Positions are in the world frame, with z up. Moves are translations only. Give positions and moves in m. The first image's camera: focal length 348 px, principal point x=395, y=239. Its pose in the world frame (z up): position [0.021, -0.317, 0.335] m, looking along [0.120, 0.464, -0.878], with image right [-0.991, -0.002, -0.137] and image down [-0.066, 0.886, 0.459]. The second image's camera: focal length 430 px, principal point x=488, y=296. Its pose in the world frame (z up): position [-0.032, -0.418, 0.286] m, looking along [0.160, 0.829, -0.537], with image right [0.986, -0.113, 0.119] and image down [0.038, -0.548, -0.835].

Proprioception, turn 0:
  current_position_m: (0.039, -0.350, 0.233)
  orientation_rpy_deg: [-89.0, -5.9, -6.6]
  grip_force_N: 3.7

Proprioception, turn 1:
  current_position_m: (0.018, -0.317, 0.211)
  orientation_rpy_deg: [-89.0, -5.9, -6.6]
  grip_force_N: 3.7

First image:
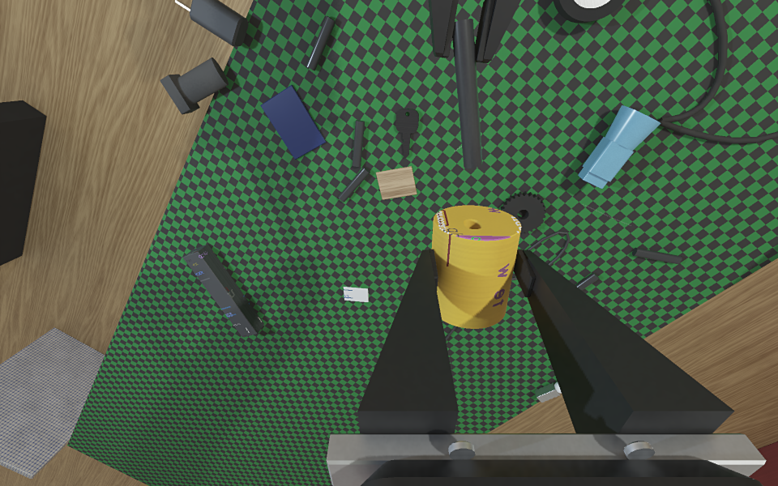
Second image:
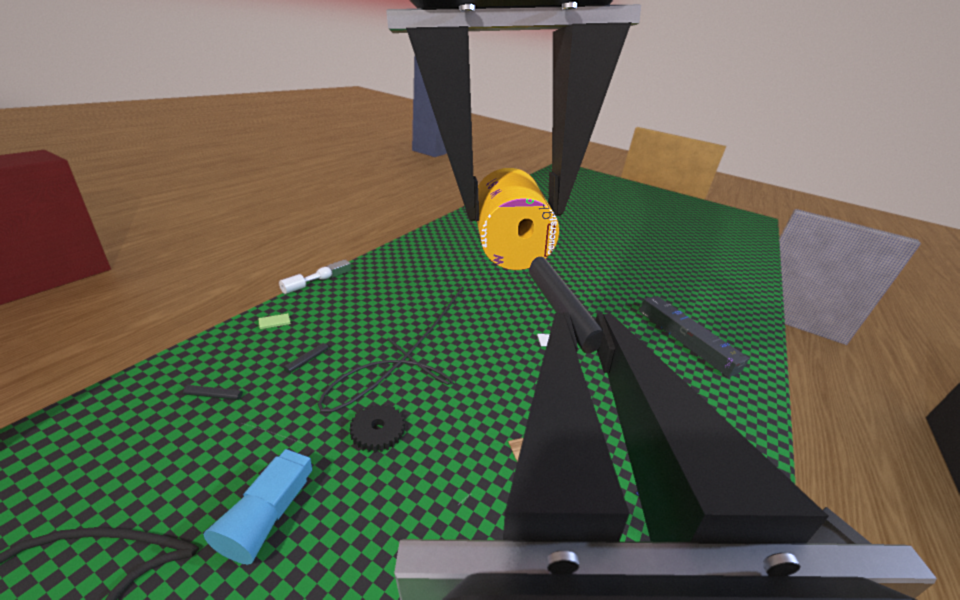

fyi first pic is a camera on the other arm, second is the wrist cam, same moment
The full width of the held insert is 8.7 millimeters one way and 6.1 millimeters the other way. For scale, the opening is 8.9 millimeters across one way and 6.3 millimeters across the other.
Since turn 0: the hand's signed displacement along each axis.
(-0.021, 0.033, -0.022)
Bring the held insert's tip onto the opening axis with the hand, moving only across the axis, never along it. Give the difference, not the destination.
(-0.002, 0.000, 0.006)
